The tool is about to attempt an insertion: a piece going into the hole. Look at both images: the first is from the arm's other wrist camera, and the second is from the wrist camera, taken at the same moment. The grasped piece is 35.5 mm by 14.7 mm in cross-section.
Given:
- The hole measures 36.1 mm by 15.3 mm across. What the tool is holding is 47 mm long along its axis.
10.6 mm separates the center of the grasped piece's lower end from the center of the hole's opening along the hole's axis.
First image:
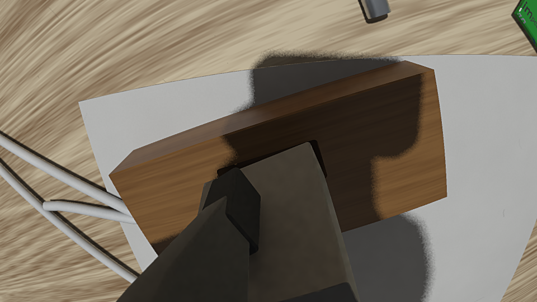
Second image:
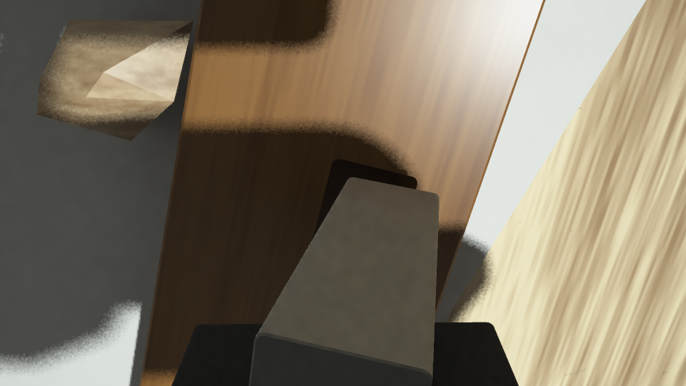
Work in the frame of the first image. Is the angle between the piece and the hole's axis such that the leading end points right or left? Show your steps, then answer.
Leading end at (263, 180)
30 mm back along its center line: (267, 257)
If it were straight, that would be at (259, 244)
The difference has a component of 7.6 px right
At about 4.35 px/mm, that's 7.6 / 4.35 = 1.7 mm
Its back end leans asin(1.7 / 30) = 3° that way, so its leading end points left
Answer: Left
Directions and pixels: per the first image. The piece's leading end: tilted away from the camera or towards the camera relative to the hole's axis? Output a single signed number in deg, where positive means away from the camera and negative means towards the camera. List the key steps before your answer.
Leading end at (263, 180)
30 mm back along its center line: (267, 257)
If it were straight, that would be at (259, 244)
The difference has a component of 14.1 px away from the camera
At about 3.18 px/mm, that's 14.1 / 3.18 = 4.4 mm
Its back end leans asin(4.4 / 30) = 8° that way, so its leading end points towards the camera
Answer: -8
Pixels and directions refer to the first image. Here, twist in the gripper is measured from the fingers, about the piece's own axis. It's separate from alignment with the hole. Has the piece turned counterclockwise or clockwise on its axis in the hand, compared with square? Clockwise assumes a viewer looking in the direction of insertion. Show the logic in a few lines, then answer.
Across its leading end, its midline runs from (214, 199) to (317, 159)
Square in the fingers, that would run from (219, 205) to (313, 152)
So it's rolled about 9° clockwise
Answer: Clockwise
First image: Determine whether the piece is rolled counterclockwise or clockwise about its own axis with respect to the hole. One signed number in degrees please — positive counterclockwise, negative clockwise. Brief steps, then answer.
Across its leading end, its midline runs from (214, 199) to (317, 159)
Matched to the hole, that would run from (212, 195) to (319, 164)
So it's rolled about 5° counterclockwise
Answer: 5
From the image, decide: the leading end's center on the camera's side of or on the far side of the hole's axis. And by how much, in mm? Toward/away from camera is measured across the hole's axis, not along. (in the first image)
Camera's side, 3.0 mm
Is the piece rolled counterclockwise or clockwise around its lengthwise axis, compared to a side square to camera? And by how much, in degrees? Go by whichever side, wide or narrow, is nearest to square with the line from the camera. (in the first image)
Counterclockwise, 23°
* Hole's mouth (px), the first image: (272, 174)
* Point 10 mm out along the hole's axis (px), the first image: (271, 188)
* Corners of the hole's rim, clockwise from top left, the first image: (215, 169), (316, 138), (328, 177), (232, 205)
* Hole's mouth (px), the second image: (350, 259)
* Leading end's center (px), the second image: (374, 285)
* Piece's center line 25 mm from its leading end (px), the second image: (351, 373)
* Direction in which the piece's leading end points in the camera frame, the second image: [0.17, -0.29, 0.94]
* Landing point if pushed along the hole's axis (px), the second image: (372, 257)
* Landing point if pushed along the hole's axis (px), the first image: (264, 165)
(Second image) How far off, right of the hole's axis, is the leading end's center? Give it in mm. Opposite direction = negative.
4.0
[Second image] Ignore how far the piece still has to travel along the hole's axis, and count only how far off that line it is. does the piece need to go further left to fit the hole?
yes
